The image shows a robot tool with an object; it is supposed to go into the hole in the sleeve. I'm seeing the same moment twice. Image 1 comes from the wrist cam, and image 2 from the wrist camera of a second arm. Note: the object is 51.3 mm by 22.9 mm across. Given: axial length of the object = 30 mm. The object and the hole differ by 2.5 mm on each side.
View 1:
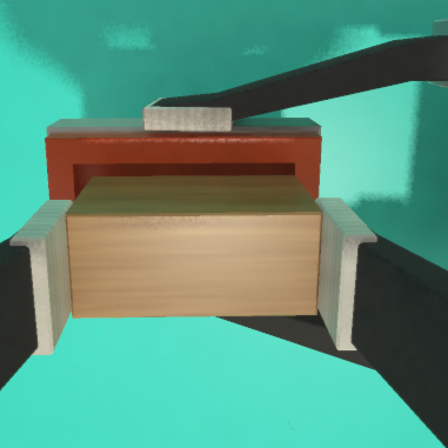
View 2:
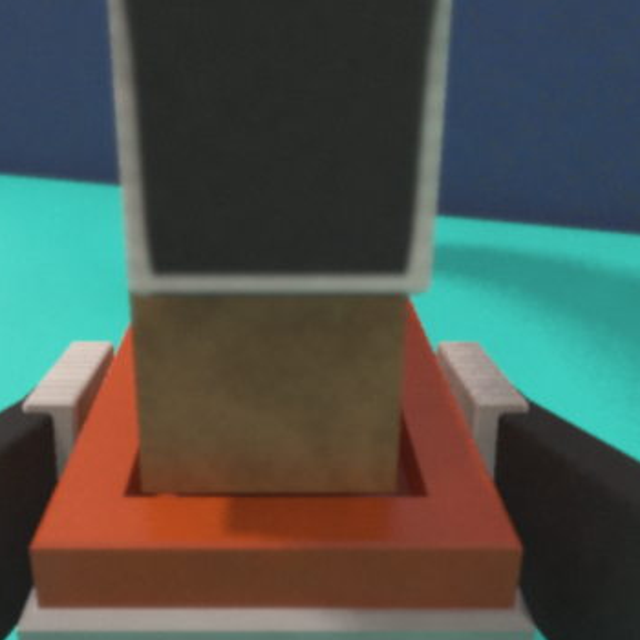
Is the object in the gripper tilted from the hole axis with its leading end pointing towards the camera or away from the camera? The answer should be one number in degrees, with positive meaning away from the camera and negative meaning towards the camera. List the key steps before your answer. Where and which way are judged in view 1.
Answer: Leading end at (194, 218)
20 mm back along its center line: (195, 248)
If it were straight, that would be at (195, 248)
The difference has a component of 0.0 px away from the camera
At about 4.21 px/mm, that's 0.0 / 4.21 = 0.0 mm
Its rear end leans asin(0.0 / 20) = 0° that way
=> 0
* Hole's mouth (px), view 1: (185, 215)
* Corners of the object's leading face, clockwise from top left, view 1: (95, 177), (292, 176), (289, 256), (99, 258)
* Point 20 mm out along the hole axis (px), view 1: (183, 245)
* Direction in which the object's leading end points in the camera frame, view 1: [-0.03, -0.24, 0.97]
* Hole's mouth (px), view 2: (275, 363)
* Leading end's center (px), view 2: (270, 371)
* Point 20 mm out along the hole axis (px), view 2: (275, 206)
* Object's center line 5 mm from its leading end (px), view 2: (270, 333)
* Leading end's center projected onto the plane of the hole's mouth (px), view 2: (270, 372)
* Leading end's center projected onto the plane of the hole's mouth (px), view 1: (194, 217)
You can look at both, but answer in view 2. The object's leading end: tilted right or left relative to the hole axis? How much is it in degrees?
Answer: 0°
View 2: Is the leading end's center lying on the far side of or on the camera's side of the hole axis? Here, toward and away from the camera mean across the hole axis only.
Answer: Camera's side
